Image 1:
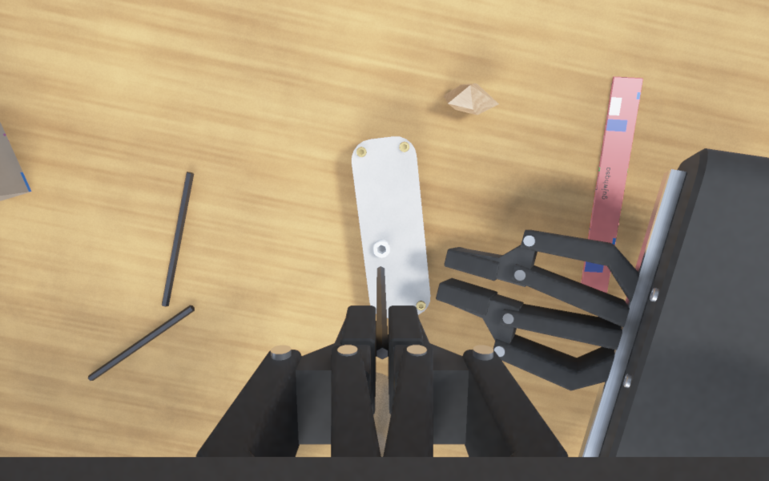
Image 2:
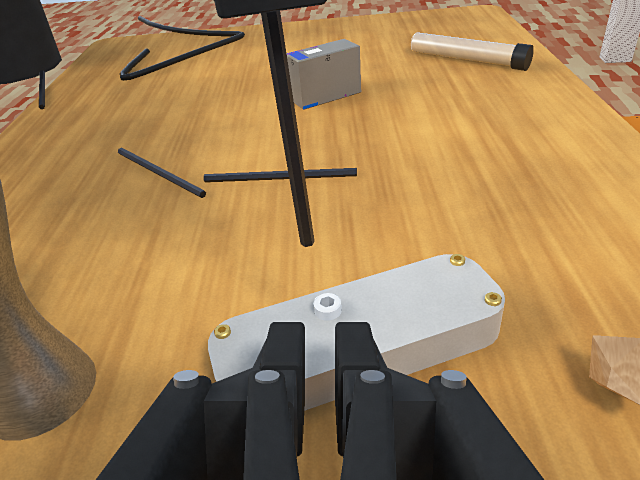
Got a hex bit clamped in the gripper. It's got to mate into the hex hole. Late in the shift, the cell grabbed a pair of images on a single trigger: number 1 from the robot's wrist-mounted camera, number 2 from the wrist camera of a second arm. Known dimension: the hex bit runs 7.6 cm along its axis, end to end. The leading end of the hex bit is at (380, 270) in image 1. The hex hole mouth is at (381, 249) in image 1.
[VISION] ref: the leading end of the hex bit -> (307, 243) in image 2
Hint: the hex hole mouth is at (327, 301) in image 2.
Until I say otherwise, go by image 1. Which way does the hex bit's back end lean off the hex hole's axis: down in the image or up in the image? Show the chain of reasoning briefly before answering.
Leading end at (380, 270)
50 mm back along its center line: (381, 315)
If it were straight, that would be at (380, 311)
The difference has a component of 4.8 px down in the image
At about 2.77 px/mm, that's 4.8 / 2.77 = 1.7 mm
Its back end leans asin(1.7 / 50) = 2° that way, so its leading end points up in the image
Answer: Down
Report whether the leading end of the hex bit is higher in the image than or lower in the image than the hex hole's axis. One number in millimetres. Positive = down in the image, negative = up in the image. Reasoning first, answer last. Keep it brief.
Leading end at (380, 270), hex hole at (381, 249)
Gap along the axis ≈ 23.9 mm
Pushed straight in, it lands at (380, 257)
Its miss has a component of 7.5 px down in the image
Scale that way ≈ 1.93 px/mm
Offset = 7.5 / 1.93 = 3.9 mm
Answer: 3.9
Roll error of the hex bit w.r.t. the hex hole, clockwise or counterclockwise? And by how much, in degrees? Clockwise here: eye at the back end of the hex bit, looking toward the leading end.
Clockwise, 7°
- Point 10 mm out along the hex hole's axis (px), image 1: (381, 254)
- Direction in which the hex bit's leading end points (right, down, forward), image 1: [-0.01, -0.24, 0.97]
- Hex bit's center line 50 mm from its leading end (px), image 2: (280, 72)
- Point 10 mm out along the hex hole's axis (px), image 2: (324, 277)
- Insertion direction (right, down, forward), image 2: [0.08, 0.79, 0.61]
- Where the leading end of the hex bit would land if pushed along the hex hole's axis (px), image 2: (314, 303)
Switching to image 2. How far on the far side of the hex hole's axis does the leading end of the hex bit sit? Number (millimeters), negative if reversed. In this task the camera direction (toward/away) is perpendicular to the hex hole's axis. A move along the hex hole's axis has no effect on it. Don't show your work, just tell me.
-0.2
